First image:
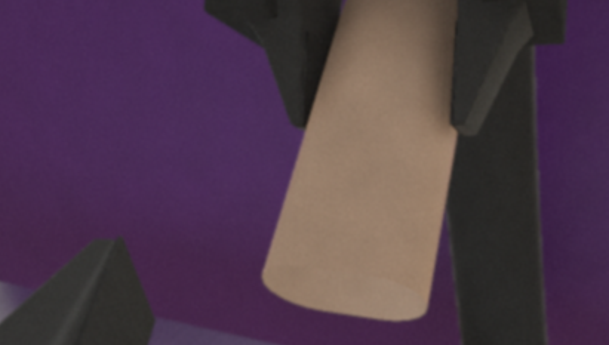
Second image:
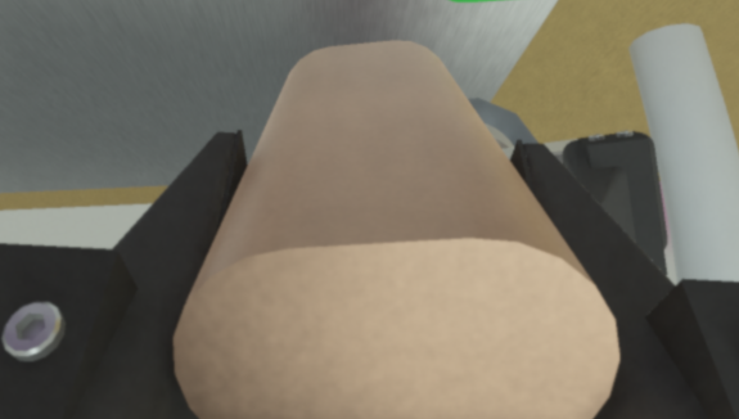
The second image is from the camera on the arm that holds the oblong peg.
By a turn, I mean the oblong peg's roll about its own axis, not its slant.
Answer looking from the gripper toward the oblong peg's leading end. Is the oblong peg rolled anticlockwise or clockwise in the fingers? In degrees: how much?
anticlockwise, 7 deg
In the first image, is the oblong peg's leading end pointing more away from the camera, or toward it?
toward
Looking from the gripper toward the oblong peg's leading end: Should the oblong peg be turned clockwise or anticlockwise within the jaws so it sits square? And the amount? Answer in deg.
clockwise, 7 deg
